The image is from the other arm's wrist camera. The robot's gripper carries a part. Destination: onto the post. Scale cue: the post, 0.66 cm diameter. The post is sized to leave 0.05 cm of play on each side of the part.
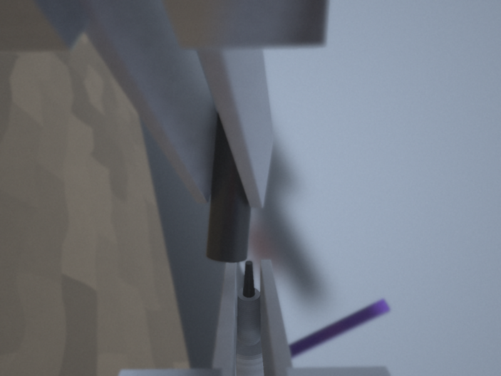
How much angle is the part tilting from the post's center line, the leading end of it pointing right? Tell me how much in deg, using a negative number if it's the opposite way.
-5

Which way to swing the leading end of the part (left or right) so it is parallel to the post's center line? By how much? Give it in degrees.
right, 5 deg

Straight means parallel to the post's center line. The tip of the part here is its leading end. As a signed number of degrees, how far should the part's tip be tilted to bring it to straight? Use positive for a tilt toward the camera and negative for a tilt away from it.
-19°

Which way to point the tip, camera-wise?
Away from the camera.

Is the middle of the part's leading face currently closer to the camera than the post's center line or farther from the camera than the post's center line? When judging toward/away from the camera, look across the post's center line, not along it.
closer

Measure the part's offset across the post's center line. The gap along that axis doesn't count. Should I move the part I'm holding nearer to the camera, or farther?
I should move it farther.
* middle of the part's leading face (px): [226, 257]
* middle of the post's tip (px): [248, 262]
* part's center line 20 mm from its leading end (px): [233, 172]
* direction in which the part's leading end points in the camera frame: [-0.08, 1.00, 0.00]
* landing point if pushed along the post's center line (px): [226, 273]
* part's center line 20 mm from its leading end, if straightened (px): [224, 176]
